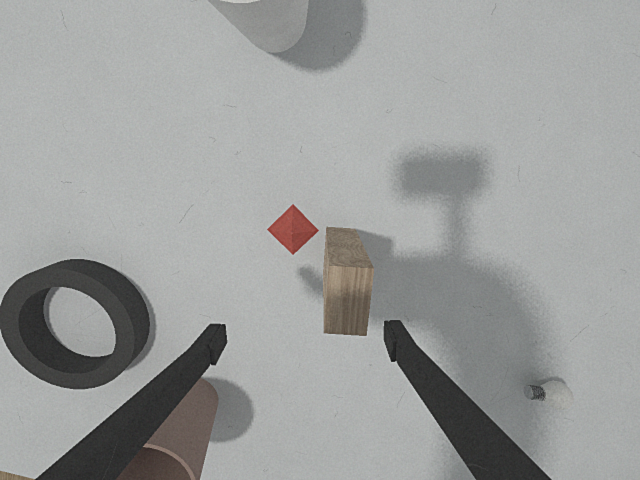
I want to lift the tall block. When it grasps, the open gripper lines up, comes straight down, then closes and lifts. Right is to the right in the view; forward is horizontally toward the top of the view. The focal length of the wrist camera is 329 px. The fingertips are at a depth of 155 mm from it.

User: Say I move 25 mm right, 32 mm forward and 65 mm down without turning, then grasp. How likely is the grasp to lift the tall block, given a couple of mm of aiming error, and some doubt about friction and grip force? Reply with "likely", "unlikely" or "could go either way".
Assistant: unlikely
